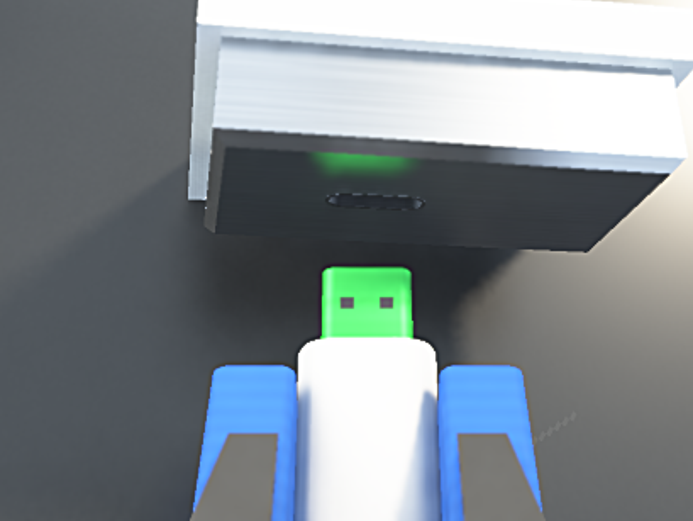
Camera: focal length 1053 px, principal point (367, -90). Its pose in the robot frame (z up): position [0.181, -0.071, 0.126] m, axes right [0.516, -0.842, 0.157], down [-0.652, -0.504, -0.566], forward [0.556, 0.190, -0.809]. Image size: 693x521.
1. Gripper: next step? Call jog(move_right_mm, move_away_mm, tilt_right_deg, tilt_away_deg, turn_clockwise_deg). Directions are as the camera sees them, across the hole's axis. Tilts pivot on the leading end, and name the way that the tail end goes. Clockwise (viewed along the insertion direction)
jog(0.8, -3.8, 0, 2, 9)

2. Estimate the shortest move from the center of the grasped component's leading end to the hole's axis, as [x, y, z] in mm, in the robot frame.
[0.1, -0.2, 3.9]

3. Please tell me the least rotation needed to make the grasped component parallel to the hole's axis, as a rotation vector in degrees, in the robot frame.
[1, -1, 0]

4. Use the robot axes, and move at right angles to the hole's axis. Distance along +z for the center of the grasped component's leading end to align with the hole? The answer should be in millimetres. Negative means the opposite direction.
3.9

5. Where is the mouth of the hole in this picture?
(375, 201)

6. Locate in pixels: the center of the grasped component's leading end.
(366, 270)

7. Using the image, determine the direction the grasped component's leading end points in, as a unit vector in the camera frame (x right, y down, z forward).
[0.00, -0.80, 0.60]

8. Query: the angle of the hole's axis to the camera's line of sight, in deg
70.5

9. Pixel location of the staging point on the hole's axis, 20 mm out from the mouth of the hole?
(376, 436)

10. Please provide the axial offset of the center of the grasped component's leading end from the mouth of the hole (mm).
5.3

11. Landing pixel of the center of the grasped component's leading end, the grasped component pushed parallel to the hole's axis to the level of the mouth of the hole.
(366, 215)

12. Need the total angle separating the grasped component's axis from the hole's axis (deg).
1.8
